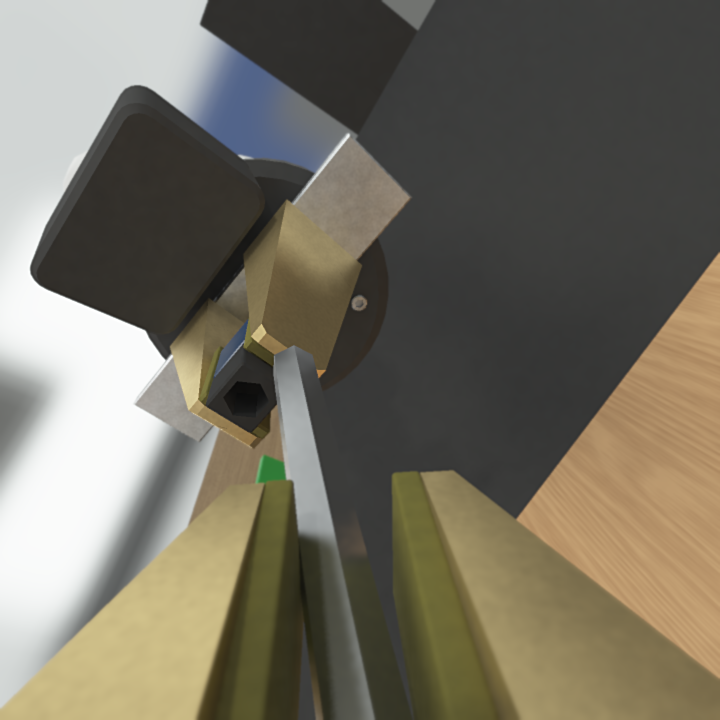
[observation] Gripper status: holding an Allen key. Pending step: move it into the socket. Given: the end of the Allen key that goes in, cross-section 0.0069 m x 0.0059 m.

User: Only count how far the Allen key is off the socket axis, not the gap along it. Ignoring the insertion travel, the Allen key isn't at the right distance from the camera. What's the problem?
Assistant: It's too close to the camera.
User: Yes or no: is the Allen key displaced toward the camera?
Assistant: Yes
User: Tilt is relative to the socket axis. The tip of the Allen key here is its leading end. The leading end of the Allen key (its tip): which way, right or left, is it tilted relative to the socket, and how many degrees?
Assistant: Left, 5°
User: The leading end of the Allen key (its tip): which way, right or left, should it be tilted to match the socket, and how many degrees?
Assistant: Right, 5°
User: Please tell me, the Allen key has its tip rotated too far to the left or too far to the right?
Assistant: Too far to the left.
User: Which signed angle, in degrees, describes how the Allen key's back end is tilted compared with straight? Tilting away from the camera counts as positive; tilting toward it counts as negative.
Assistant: +6°
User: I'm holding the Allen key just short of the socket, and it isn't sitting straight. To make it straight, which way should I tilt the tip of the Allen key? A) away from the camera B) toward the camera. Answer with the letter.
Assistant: A
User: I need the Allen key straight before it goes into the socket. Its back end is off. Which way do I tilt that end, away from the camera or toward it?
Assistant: Toward the camera.
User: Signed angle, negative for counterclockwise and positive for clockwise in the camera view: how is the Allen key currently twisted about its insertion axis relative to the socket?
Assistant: 24°
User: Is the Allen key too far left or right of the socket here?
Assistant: right
